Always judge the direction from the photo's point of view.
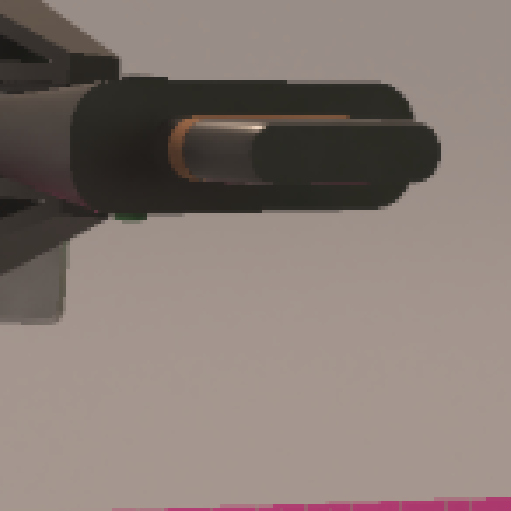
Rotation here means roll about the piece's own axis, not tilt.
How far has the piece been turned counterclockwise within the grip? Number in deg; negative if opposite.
5
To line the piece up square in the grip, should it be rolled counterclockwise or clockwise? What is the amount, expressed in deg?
5° clockwise
